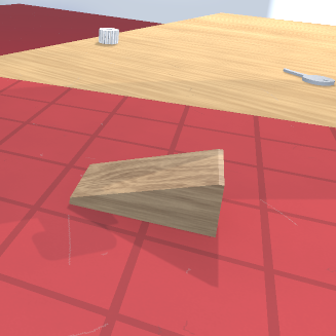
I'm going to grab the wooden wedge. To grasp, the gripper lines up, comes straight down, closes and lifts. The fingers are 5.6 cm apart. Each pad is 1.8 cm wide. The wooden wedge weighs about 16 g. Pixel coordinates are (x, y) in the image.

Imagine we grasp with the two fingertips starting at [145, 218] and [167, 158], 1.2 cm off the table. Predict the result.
It's held firmly, and lifts cleanly.
